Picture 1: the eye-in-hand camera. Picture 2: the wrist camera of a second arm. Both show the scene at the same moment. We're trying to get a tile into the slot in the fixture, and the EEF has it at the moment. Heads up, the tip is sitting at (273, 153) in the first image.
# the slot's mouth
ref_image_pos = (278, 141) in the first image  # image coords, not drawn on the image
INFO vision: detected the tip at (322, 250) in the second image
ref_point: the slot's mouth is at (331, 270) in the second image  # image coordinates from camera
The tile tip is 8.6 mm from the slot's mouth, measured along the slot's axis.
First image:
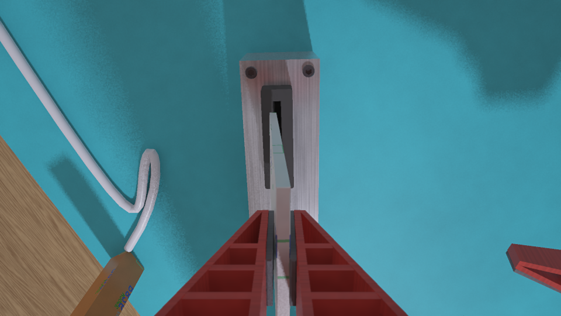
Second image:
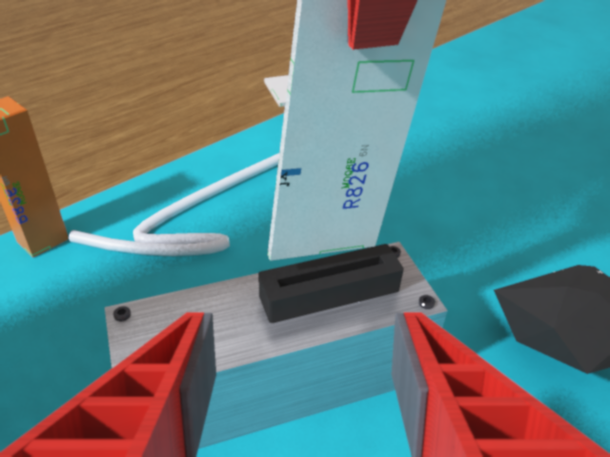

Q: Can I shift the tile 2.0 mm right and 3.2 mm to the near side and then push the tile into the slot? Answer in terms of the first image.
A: Not yet. Swing the tile's tail end 2 deg left and 5 deg to the far side, pivoting on its tip. Then make that move, and push it straight in.
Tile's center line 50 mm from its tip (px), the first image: (276, 192)
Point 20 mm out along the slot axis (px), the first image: (277, 155)
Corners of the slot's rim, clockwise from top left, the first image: (272, 101), (280, 101), (282, 178), (275, 178)
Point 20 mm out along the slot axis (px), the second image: (335, 227)
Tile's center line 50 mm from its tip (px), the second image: (348, 125)
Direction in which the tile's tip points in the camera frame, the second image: [-0.13, 0.73, 0.67]
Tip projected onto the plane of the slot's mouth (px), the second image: (321, 268)
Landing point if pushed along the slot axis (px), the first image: (273, 147)

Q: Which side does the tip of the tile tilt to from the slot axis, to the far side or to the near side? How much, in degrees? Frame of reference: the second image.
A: 0 deg

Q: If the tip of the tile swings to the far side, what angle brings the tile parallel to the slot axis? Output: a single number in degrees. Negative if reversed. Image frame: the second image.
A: 0
